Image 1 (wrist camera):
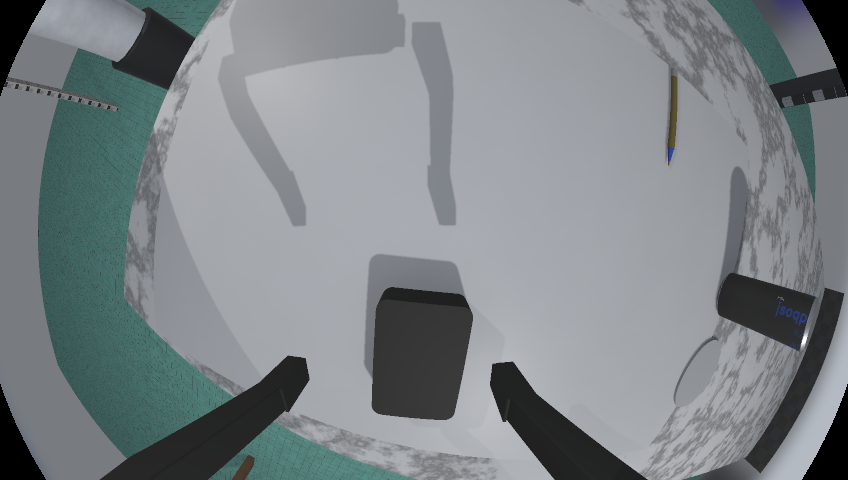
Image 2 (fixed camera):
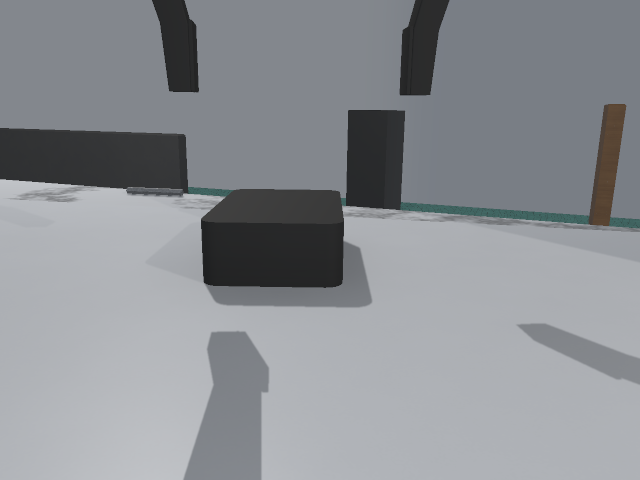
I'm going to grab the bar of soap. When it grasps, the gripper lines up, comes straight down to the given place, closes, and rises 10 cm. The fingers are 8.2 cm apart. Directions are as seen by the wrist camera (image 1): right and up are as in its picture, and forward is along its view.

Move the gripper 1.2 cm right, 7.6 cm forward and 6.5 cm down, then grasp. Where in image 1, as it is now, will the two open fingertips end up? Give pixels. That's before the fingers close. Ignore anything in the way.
(371, 401) and (478, 401)

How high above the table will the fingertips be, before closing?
0.7 cm

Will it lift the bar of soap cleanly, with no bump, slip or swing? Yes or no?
No
